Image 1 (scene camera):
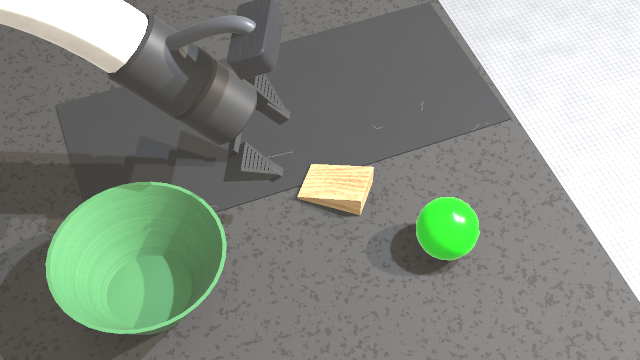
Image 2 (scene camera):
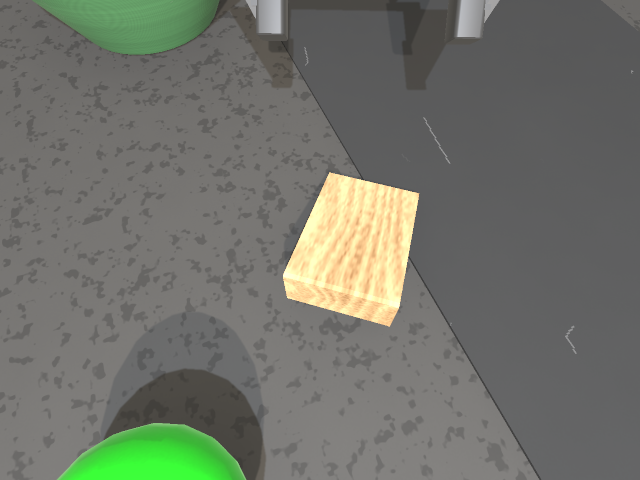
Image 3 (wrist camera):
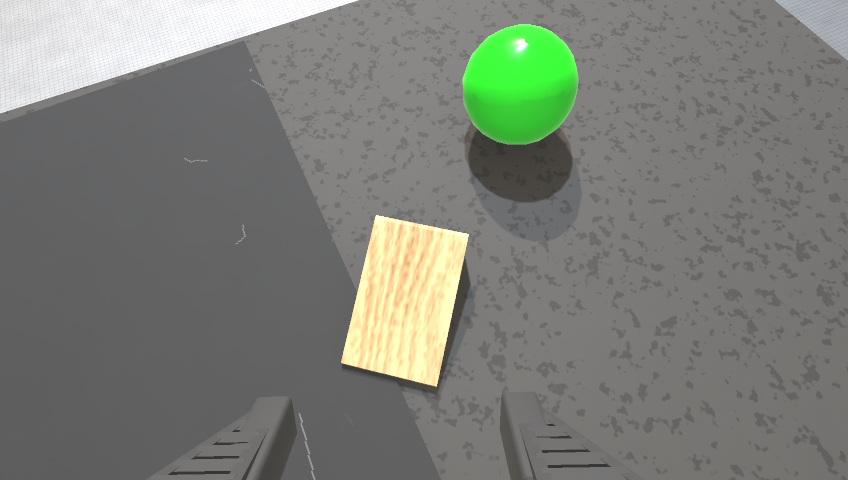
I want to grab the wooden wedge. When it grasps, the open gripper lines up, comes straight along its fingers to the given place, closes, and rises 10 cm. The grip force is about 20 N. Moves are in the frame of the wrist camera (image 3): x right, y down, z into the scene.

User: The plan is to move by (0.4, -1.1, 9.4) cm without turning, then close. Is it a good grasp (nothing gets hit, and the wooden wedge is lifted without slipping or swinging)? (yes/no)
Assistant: no

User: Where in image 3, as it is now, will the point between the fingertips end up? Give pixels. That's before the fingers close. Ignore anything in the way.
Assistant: (416, 319)

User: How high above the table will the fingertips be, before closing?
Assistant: -1.4 cm

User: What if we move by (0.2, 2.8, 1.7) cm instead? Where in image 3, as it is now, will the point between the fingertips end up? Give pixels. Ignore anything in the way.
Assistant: (405, 476)

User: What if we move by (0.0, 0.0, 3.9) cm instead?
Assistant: (403, 373)
